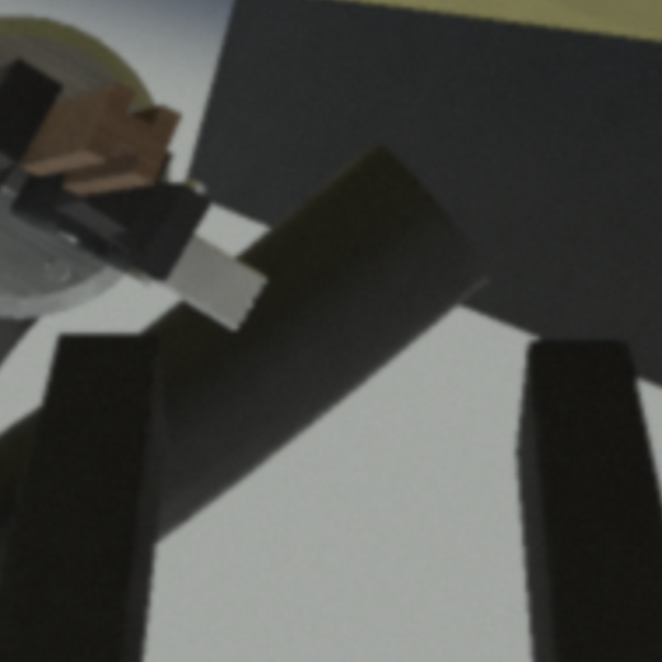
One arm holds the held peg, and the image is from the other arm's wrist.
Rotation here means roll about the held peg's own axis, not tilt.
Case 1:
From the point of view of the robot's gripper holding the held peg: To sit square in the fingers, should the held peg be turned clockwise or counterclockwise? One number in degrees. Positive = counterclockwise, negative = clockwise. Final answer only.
7

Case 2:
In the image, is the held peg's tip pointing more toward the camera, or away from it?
Toward

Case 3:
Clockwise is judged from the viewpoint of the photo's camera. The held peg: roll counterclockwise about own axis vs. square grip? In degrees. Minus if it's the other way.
7
